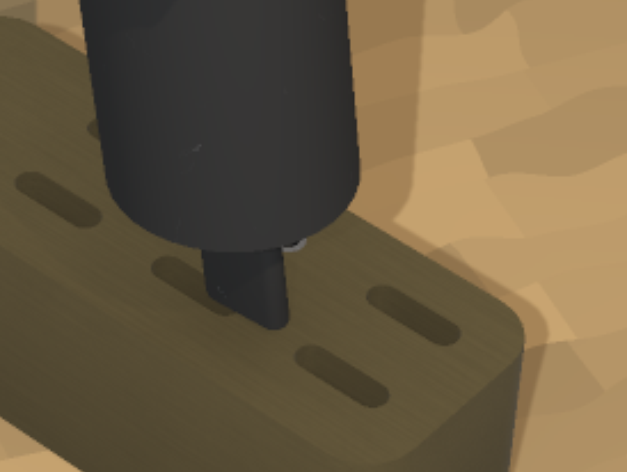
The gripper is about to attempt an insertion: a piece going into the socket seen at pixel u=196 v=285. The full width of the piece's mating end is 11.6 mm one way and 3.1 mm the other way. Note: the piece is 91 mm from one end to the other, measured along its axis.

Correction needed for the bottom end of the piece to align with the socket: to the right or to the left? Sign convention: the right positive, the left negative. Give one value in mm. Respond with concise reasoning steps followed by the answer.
Leading end at [248, 306], socket at [196, 285]
Gap along the axis ≈ 1.3 mm
Pushed straight in, it lands at [247, 314]
Its miss has a component of 52.3 px to the right
Scale that way ≈ 8.88 px/mm
Offset = 52.3 / 8.88 = 5.9 mm
Answer: -5.9
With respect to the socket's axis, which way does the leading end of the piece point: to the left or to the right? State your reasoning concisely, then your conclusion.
Leading end at [248, 306]
30 mm back along its center line: [223, 98]
If it were straight, that would be at [256, 106]
The difference has a component of 32.9 px to the left
At about 9.44 px/mm, that's 32.9 / 9.44 = 3.5 mm
Its tail end leans asin(3.5 / 30) = 7° that way, so its leading end points to the right
Answer: right
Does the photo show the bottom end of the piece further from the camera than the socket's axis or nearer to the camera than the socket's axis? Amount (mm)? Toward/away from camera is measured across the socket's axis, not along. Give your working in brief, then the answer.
Leading end at [248, 306], socket at [196, 285]
Gap along the axis ≈ 1.3 mm
Pushed straight in, it lands at [247, 314]
Its miss has a component of 27.7 px nearer to the camera
Scale that way ≈ 6.28 px/mm
Offset = 27.7 / 6.28 = 4.4 mm
Answer: 4.4 mm nearer
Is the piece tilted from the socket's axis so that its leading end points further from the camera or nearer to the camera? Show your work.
Leading end at [248, 306]
30 mm back along its center line: [223, 98]
If it were straight, that would be at [256, 106]
The difference has a component of 9.4 px further from the camera
At about 6.31 px/mm, that's 9.4 / 6.31 = 1.5 mm
Its tail end leans asin(1.5 / 30) = 3° that way, so its leading end points nearer to the camera
Answer: nearer
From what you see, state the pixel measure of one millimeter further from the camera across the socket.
6.2
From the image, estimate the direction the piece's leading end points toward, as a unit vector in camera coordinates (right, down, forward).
[0.12, 0.73, 0.67]
